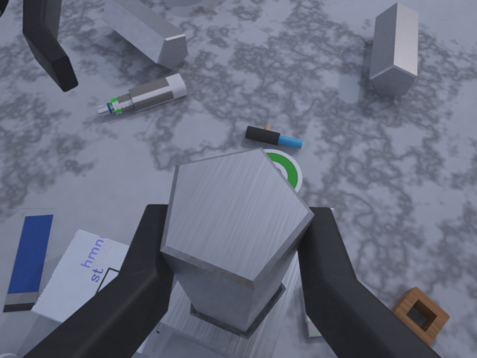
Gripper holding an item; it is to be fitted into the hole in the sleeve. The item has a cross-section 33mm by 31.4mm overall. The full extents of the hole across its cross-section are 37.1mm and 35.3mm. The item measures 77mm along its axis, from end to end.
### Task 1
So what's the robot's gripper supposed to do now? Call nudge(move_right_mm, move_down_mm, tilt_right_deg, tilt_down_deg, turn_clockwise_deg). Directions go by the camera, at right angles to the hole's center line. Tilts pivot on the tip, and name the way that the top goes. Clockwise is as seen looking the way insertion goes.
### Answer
nudge(0.3, -0.6, 0, 0, 0)
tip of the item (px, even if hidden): (234, 286)
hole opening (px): (235, 285)
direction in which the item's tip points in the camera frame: [-0.01, 0.49, 0.87]
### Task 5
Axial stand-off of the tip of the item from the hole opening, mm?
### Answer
Unclear when looking along the axis: roughly 0 to 6 mm. A side view would help.
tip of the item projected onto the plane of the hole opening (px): (234, 287)
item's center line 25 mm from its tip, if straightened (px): (234, 270)
